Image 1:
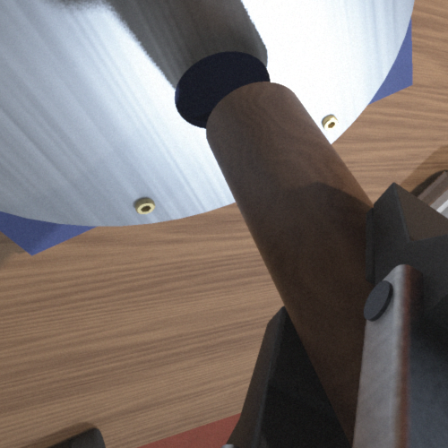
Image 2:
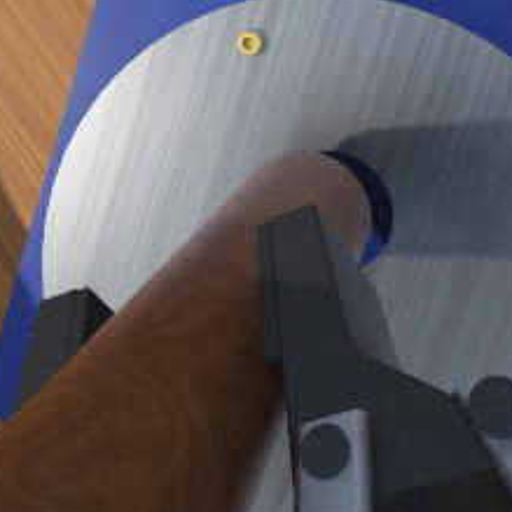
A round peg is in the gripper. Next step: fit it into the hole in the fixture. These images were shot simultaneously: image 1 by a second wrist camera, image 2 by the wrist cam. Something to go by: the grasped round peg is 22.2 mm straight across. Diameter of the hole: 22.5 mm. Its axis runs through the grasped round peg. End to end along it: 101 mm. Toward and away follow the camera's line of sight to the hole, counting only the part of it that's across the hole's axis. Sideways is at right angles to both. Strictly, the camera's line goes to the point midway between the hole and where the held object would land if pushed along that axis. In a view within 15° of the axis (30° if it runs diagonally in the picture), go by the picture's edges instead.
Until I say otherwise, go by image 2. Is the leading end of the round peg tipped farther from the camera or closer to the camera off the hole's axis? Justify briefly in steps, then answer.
Leading end at (305, 214)
50 mm back along its center line: (214, 348)
If it were straight, that would be at (227, 333)
The difference has a component of 20.2 px farther from the camera
At about 7.89 px/mm, that's 20.2 / 7.89 = 2.6 mm
Its rear end leans asin(2.6 / 50) = 3° that way, so its leading end points closer to the camera
So: closer
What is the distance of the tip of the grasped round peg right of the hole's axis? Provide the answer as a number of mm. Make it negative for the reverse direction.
-3.4
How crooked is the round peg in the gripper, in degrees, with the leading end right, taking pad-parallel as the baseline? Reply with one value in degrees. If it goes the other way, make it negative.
3
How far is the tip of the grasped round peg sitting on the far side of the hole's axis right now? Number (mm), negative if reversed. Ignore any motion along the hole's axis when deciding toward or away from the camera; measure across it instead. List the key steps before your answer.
Image 2: leading end at (305, 214), hole at (330, 212)
Image 1: leading end at (255, 123), hole at (224, 92)
Let g be the gap along the axis, d the offset away from image 2's camera, and s the offset to the right in image 2
s ≈ -3.4 mm
In image 2 it looks 2.4 mm out along the axis: 0.32 g + 0.95 d + 0.03 s = 2.4
In image 1 it looks 9.0 mm out along the axis: 0.66 g - 0.72 d - 0.21 s = 9.0
Solving: g = 11.3 mm, d = -1.2 mm
So: -1.2
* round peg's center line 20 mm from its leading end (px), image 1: (290, 183)
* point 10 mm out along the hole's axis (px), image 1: (238, 119)
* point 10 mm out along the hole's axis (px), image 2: (320, 228)
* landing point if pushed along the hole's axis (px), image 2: (317, 197)
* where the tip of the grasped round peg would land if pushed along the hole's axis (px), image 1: (239, 92)
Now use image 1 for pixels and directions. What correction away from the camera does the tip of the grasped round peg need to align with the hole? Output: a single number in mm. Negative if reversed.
-2.1
